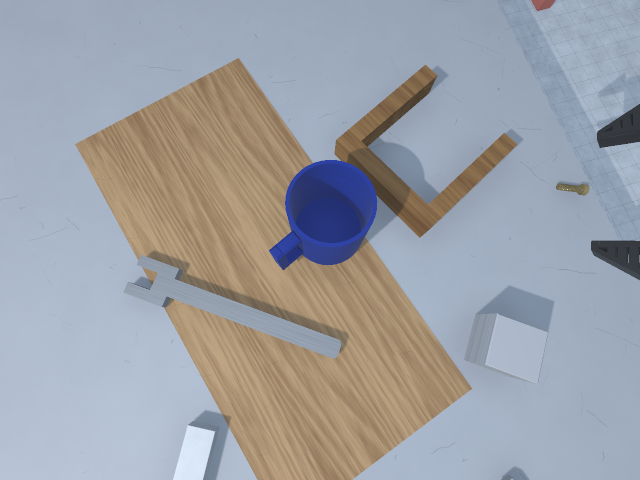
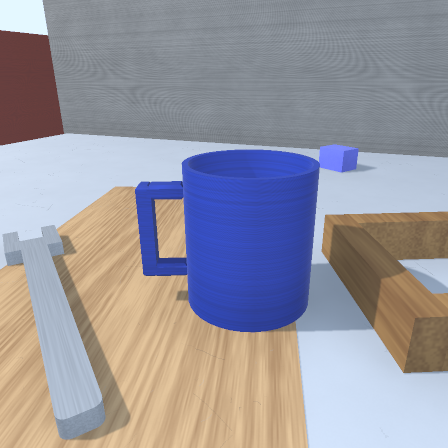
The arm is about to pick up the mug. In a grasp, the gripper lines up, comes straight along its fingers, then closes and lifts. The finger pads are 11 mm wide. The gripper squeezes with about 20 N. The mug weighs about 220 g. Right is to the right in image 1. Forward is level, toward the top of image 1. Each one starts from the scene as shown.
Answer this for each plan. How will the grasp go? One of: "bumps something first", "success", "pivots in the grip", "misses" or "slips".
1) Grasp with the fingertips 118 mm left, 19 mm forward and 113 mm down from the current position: slips
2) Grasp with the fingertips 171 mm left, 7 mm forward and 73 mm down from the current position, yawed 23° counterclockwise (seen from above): misses
